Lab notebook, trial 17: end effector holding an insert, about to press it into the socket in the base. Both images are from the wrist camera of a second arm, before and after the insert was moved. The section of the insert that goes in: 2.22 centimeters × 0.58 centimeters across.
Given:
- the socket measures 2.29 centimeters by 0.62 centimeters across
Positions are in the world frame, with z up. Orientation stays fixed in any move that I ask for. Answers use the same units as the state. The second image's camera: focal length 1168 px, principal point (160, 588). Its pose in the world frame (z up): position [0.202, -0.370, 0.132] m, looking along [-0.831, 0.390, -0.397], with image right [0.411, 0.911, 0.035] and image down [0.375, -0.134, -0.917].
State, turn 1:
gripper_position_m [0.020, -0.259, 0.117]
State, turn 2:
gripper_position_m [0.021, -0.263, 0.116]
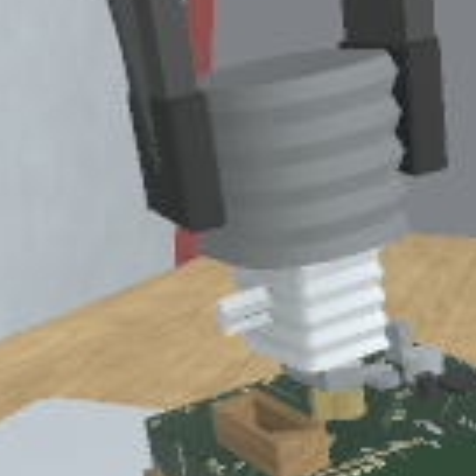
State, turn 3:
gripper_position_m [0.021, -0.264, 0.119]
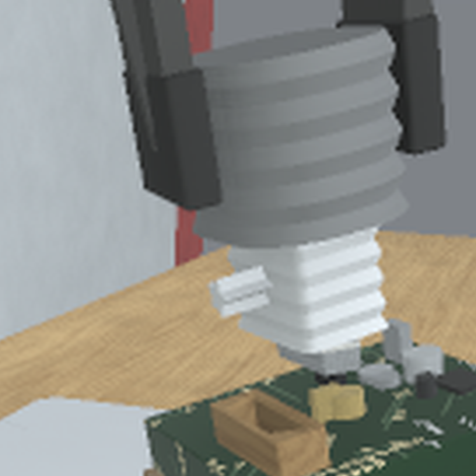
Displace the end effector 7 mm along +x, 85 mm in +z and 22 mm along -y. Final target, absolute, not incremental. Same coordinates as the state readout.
[0.028, -0.286, 0.204]
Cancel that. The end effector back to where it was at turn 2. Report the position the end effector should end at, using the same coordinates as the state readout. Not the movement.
[0.021, -0.263, 0.116]
